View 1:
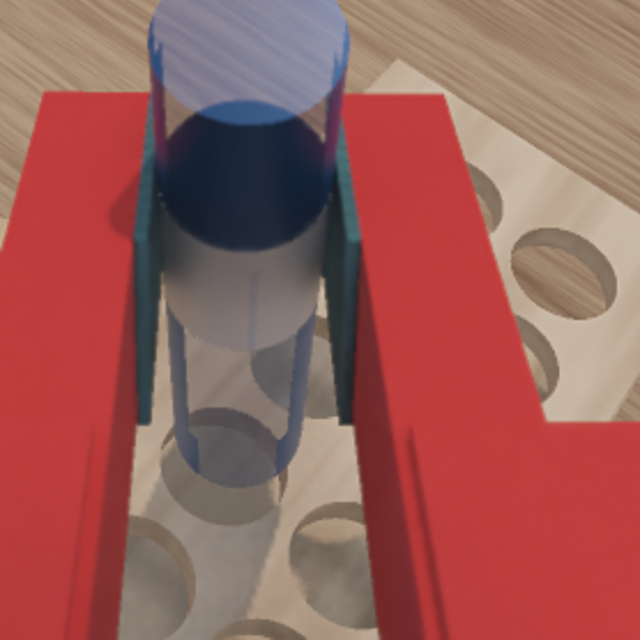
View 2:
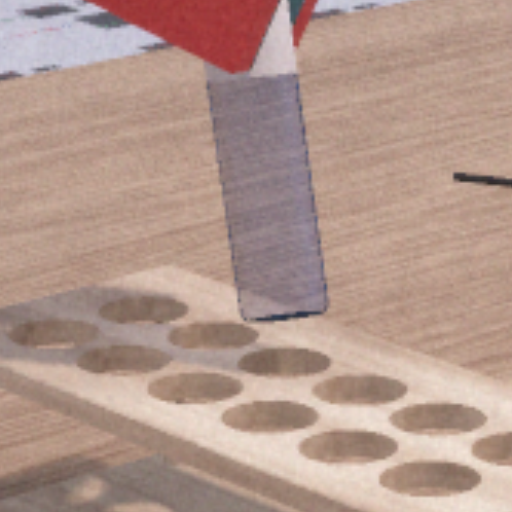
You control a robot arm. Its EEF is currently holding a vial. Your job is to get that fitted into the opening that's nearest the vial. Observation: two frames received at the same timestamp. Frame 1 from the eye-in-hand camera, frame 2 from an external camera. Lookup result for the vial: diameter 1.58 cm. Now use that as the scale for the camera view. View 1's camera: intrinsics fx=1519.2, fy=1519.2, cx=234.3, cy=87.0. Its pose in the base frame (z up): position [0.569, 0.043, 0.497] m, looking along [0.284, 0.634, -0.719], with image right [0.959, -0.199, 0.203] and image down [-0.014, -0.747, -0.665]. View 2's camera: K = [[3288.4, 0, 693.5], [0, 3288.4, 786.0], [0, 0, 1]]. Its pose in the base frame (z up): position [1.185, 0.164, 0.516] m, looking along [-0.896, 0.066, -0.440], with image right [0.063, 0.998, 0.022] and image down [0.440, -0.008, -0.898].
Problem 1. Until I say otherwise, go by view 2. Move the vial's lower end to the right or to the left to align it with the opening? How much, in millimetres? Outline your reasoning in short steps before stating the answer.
Bottom at [285, 316], opening at [284, 362]
Gap along the axis ≈ 8.5 mm
Pushed straight in, it lands at [287, 362]
Its miss has a component of 2.4 px to the right
Scale that way ≈ 5.64 px/mm
Offset = 2.4 / 5.64 = 0.4 mm
Final answer: Left, 0.4 mm
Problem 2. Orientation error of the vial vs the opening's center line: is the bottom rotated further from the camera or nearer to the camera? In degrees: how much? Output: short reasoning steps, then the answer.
If it were straight, the vial would be seen about 72° from end-on
It's seen about 85° from end-on
Its top leans 85 - 72 = 13° further from the camera, so its bottom points nearer to the camera
Final answer: Nearer, 13°
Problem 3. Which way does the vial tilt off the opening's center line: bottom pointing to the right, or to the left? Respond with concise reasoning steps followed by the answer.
Bottom at [285, 316]
30 mm back along its center line: [261, 145]
If it were straight, that would be at [279, 150]
The difference has a component of 18.4 px to the left
At about 5.78 px/mm, that's 18.4 / 5.78 = 3.2 mm
Its top leans asin(3.2 / 30) = 6° that way, so its bottom points to the right
Final answer: Right
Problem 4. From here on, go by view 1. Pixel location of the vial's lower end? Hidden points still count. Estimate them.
[238, 428]
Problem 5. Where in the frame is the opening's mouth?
[224, 464]
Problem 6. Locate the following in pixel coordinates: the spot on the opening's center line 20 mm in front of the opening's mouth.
[257, 382]
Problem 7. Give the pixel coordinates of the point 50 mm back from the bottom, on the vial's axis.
[243, 240]
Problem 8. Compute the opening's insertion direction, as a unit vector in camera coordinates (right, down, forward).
[-0.20, 0.66, 0.72]
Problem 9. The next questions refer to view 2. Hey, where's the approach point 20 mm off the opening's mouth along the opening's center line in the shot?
[281, 253]
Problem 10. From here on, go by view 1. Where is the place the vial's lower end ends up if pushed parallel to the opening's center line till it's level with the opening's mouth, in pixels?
[224, 461]
